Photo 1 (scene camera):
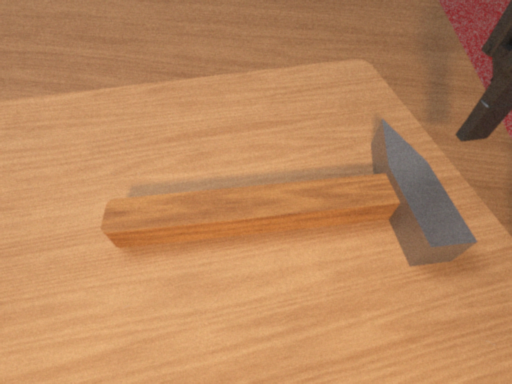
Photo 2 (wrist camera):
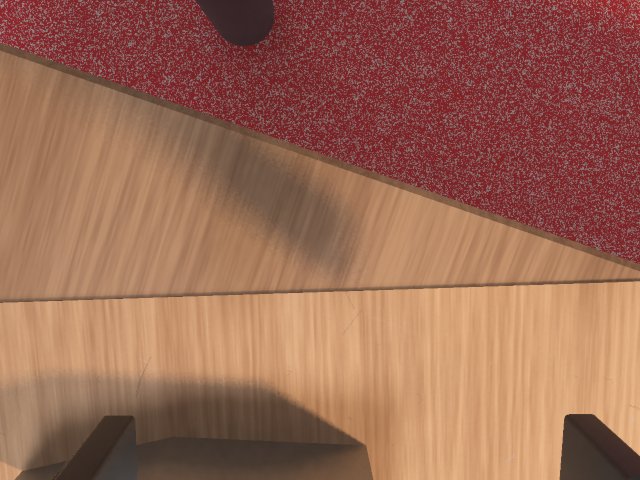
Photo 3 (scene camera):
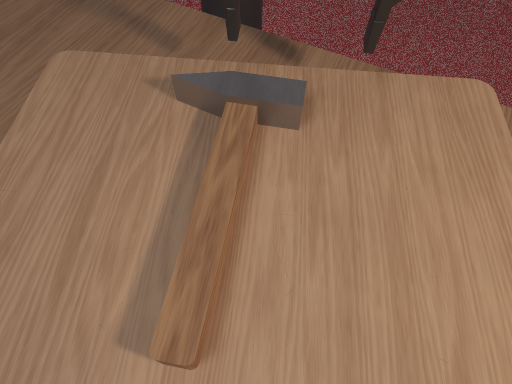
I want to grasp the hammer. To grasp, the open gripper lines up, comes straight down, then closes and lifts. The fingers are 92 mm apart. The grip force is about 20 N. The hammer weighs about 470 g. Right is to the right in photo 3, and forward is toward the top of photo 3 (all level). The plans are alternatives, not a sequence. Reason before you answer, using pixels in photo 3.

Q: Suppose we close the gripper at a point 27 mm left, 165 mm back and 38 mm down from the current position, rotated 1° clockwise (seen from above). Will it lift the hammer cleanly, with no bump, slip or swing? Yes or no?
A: Open fingertips: (190, 262) and (344, 285)
Their height above the table: 6 mm
Way in: a finger hits the hammer at (188, 241).
Answer: No

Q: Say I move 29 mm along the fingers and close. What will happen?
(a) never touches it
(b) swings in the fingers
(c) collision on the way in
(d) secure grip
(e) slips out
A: Open fingertips: (240, 66) and (353, 77)
Their height above the table: 15 mm
Way in: clear.
Between the pads: nothing. They close 12 mm to the side of it.
Answer: a
